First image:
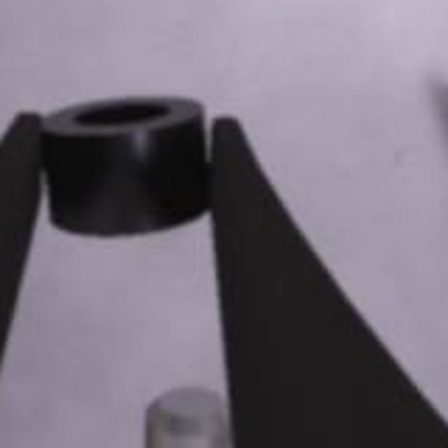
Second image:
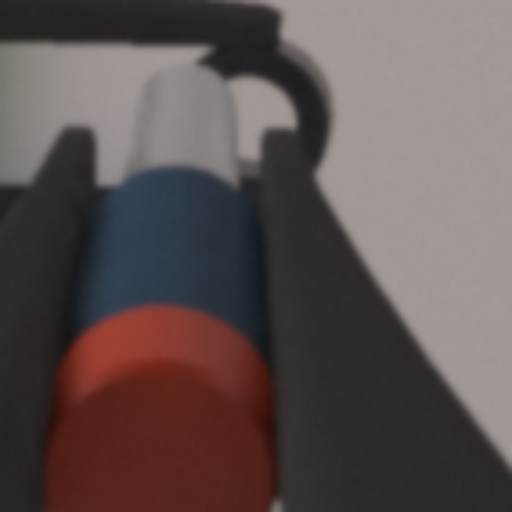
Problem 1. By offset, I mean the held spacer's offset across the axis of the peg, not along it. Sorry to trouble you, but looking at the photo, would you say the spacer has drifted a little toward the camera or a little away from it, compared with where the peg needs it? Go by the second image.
away

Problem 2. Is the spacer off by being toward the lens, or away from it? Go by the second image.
Away from the lens, 7.3 mm.

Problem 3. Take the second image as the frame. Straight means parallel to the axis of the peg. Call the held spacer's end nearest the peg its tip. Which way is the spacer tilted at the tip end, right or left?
Left

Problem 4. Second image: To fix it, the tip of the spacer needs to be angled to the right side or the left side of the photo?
It needs to be angled to the right side.

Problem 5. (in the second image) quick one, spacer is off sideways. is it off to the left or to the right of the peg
to the right

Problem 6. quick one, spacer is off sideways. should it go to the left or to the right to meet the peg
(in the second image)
to the left

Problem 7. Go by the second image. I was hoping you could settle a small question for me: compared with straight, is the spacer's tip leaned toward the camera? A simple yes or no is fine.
Yes

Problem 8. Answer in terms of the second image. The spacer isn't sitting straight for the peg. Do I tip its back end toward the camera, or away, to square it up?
Toward
